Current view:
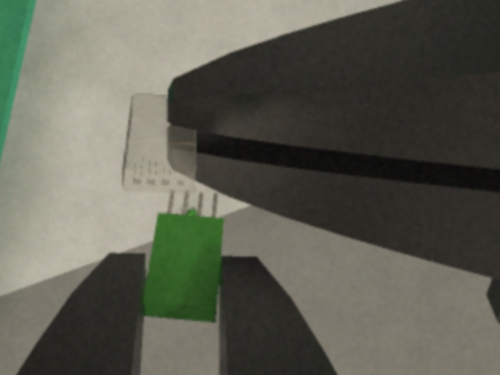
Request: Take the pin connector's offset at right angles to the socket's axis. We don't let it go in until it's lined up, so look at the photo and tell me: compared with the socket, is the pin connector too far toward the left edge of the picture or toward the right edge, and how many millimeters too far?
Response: Toward the right edge, 6.4 mm
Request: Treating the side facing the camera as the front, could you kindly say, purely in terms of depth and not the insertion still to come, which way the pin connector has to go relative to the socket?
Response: Toward the front
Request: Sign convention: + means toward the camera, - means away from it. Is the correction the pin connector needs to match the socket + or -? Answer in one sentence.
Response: The correction is +.
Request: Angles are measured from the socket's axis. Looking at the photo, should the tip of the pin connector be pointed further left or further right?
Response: It should be pointed further left.
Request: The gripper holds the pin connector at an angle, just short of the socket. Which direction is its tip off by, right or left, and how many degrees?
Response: Right, 4 degrees
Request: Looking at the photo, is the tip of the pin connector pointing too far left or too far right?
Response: It's pointing too far right.
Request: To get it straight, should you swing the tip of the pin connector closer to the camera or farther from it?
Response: farther
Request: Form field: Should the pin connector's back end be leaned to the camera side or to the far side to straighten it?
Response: The back end should be leaned 4° to the camera side.
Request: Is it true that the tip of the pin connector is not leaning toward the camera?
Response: No
